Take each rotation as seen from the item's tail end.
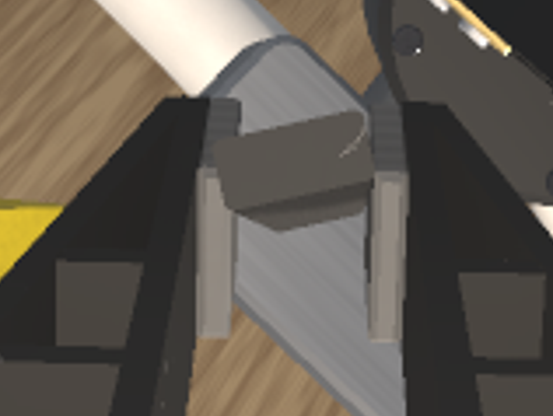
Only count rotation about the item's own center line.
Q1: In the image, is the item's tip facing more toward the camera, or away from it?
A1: Away

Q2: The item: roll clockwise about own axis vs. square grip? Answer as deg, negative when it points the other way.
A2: -14
